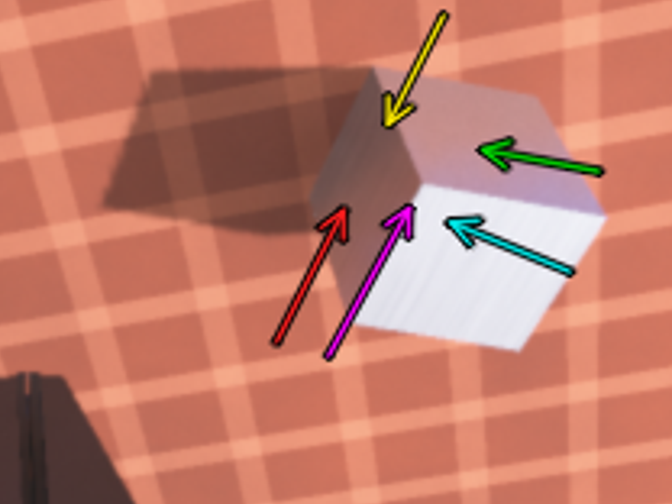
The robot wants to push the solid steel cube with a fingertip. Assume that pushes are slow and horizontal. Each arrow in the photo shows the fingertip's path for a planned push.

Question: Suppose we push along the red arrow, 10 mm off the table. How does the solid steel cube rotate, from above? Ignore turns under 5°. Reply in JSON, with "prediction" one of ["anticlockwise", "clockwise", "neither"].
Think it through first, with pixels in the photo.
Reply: The push goes from [276, 342] to [343, 210].
In the photo, it goes mostly up.
The center of mass is at [445, 206]. Projected to the push's height, it's at [432, 177].
The push's line passes left of the center of mass.
Pushing up, left of the center of mass, turns it clockwise.
Answer: {"prediction": "clockwise"}
